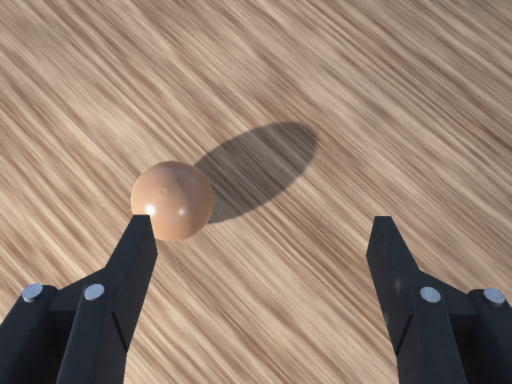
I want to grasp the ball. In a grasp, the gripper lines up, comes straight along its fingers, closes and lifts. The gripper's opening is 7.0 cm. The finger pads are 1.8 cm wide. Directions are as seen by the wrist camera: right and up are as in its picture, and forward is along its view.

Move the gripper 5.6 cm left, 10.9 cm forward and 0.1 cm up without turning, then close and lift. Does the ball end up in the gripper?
Yes

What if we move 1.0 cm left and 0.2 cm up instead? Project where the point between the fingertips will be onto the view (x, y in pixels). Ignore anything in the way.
(229, 230)

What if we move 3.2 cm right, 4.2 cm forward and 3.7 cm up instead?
(335, 139)

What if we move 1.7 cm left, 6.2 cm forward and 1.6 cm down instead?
(224, 253)
